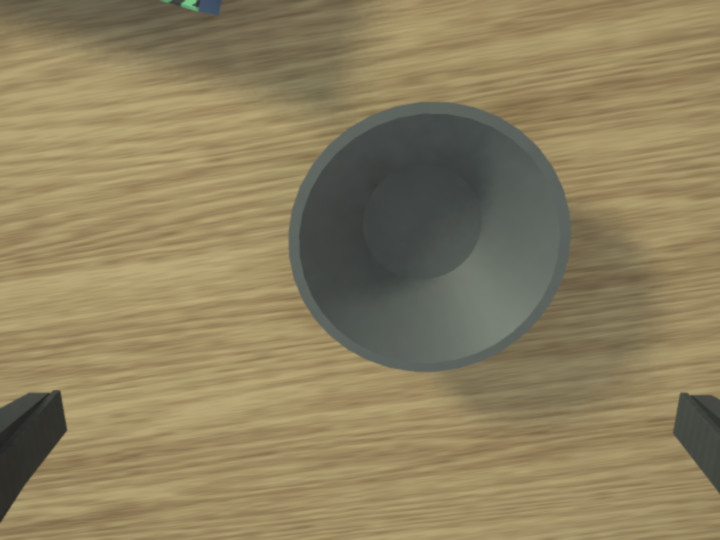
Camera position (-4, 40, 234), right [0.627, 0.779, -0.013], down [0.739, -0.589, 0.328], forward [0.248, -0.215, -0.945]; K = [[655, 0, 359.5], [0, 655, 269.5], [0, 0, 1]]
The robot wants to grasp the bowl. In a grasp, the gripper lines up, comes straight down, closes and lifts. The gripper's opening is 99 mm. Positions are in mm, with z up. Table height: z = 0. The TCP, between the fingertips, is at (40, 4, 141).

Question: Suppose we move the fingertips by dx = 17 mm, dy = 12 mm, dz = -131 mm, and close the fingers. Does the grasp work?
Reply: Yes

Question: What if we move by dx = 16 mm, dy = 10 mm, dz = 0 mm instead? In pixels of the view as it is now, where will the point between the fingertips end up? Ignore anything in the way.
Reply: (476, 445)

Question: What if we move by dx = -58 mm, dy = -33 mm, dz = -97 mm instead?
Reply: (154, 158)
